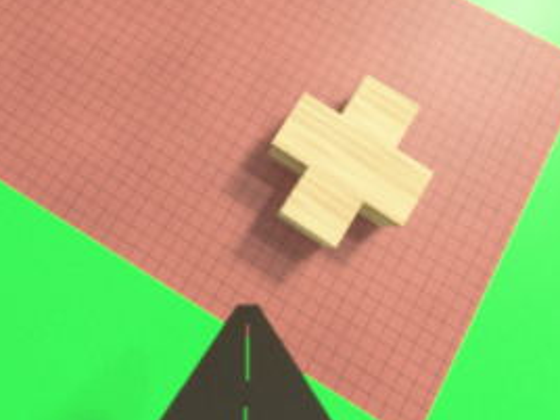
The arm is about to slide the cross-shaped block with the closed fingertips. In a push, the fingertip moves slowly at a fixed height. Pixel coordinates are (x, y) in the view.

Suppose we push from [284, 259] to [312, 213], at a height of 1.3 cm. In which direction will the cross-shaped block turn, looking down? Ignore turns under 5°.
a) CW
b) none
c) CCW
b
